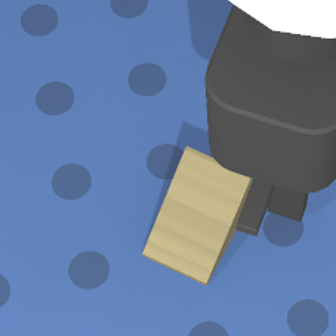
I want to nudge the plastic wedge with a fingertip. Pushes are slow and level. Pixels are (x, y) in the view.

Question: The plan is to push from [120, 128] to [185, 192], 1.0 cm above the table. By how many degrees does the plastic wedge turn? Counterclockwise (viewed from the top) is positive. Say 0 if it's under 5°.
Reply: 0
